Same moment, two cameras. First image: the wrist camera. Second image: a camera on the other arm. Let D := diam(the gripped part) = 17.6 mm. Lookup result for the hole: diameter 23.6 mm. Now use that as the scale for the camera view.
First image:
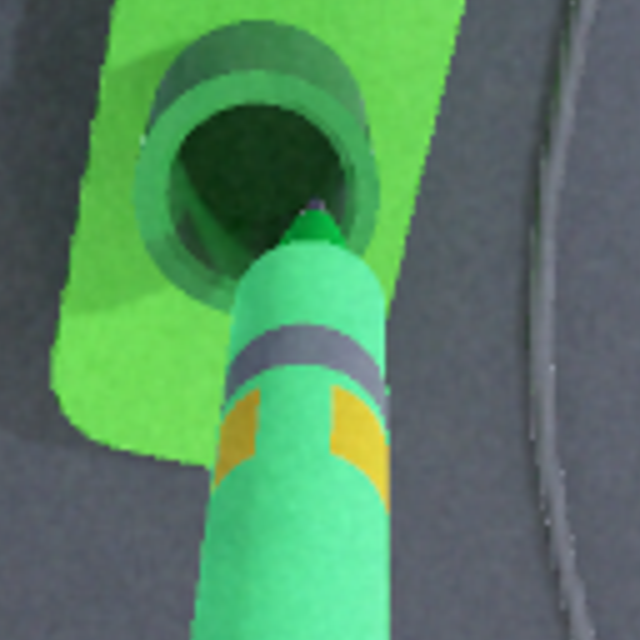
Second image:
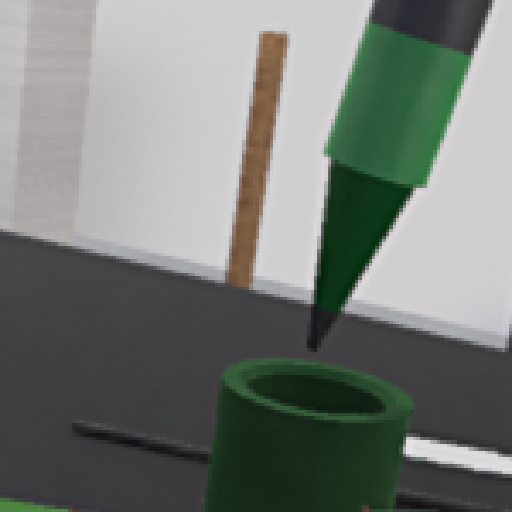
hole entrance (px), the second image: x=317, y=388
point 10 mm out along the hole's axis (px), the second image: x=327, y=330
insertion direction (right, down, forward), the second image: [-0.14, 0.92, 0.36]
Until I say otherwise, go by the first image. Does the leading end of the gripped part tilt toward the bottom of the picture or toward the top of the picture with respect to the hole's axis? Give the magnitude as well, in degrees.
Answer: 9° up
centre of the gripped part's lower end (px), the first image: x=315, y=204
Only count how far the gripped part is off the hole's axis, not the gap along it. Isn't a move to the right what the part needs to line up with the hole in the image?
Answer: No
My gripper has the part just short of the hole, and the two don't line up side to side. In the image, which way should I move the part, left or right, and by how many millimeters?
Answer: Left, 7.6 mm
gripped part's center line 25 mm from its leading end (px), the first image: x=310, y=288
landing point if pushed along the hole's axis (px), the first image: x=315, y=196
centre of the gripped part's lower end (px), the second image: x=311, y=349
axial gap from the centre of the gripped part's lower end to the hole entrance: 4.6 mm
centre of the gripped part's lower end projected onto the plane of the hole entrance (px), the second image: x=307, y=374
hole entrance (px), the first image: x=256, y=197
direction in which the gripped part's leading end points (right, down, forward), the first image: [0.04, -0.58, 0.82]
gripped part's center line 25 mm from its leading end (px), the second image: x=360, y=208
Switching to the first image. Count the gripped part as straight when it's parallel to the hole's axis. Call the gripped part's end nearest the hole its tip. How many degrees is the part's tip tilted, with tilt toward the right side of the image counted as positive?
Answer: 2°
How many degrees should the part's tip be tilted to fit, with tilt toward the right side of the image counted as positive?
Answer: -2°
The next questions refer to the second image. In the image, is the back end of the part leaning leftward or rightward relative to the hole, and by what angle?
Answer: Rightward, 9°
